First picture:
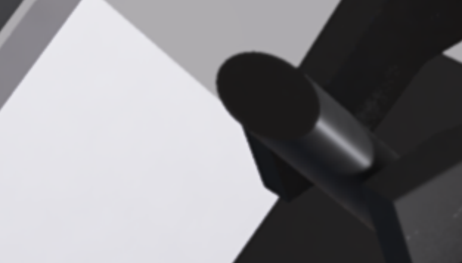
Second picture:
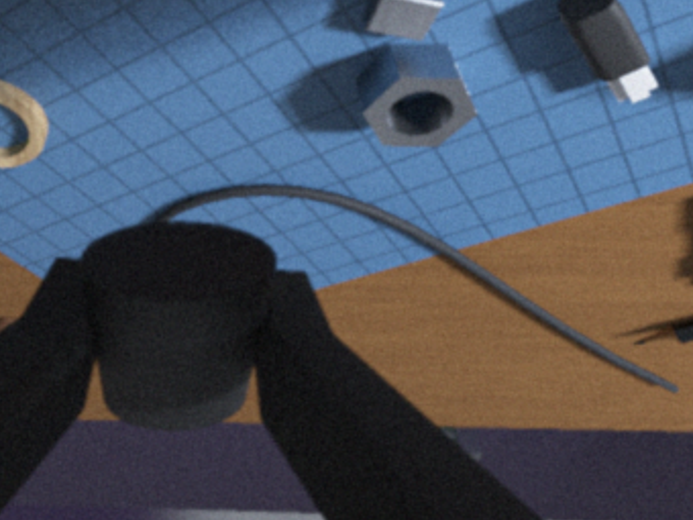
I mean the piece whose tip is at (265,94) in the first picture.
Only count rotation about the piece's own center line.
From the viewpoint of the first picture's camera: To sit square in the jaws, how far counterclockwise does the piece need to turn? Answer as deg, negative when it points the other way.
3
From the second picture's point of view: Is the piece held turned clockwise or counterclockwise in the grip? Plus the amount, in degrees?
Counterclockwise, 3°
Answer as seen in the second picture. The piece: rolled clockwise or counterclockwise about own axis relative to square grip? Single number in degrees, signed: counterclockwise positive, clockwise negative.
3
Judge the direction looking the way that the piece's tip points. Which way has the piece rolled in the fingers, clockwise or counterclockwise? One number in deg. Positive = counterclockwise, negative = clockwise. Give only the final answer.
3
